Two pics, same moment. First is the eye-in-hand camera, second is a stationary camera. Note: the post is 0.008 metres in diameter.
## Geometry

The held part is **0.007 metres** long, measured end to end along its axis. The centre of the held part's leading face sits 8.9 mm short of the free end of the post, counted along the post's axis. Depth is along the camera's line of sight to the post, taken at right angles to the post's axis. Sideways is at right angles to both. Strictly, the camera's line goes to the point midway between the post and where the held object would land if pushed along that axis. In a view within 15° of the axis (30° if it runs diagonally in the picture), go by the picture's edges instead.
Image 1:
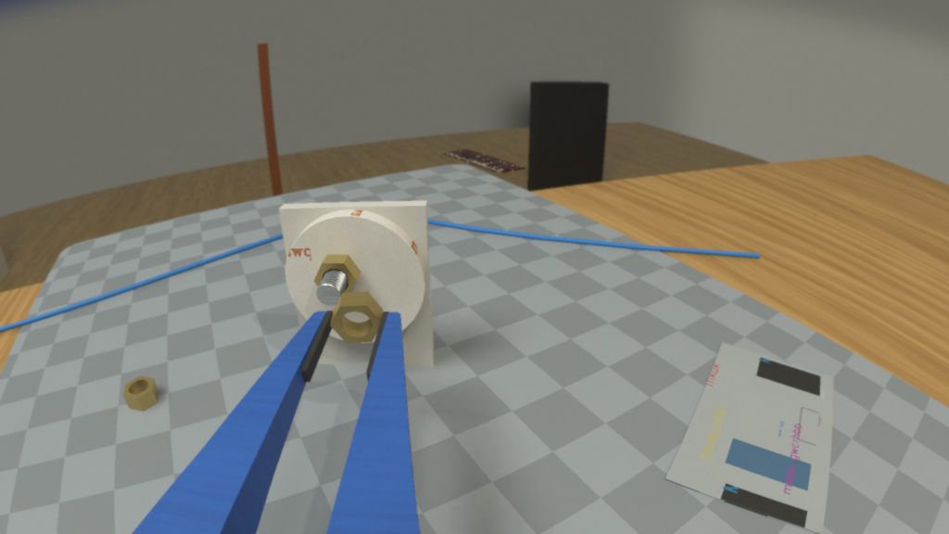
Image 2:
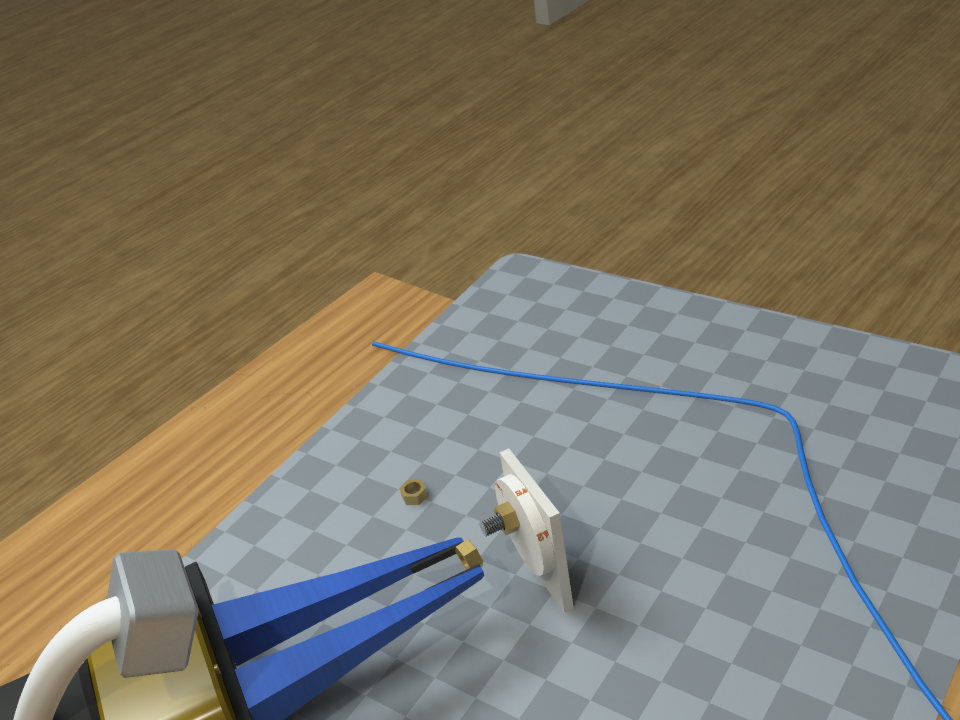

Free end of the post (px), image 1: (327, 295)
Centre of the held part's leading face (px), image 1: (357, 310)
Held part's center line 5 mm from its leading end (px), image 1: (356, 320)
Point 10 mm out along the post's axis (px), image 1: (319, 312)
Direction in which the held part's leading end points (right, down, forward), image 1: [-0.11, -0.52, 0.85]
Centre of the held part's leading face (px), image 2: (475, 552)
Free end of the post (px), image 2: (482, 529)
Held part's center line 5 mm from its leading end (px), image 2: (466, 558)
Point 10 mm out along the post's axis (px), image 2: (463, 538)
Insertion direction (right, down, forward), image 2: [0.89, -0.36, 0.26]
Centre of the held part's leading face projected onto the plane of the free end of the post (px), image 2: (493, 544)
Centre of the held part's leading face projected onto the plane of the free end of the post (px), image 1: (363, 294)

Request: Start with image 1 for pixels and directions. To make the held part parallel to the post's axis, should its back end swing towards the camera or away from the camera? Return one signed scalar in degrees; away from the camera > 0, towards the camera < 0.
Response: -2

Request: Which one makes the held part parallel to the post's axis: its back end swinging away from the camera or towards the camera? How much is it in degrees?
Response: 2° towards

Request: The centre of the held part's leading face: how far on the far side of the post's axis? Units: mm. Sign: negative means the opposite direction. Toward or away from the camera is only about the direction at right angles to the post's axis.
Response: -6

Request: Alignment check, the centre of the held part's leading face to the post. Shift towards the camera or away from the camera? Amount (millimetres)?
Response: 6 mm away

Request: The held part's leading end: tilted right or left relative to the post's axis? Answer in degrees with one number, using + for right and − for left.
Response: -8

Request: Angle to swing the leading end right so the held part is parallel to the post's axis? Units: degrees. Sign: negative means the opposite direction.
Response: 8
